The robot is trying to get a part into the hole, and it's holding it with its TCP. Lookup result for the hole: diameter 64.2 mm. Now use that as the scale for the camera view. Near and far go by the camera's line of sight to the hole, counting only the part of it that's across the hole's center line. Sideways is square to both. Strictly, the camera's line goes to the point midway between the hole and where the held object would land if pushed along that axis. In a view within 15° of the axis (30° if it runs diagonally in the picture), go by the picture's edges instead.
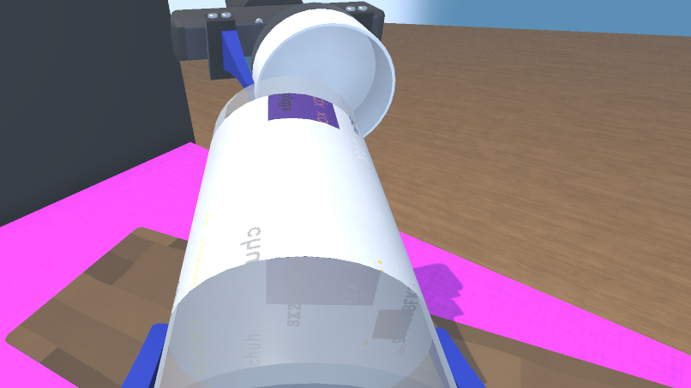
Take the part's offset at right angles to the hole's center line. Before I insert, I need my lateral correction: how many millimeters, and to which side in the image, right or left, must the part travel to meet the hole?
24 mm, right

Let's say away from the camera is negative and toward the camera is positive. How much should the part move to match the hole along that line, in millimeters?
+1 mm

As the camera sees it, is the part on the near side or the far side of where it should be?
the far side

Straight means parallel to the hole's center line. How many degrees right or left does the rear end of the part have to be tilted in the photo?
5° right.
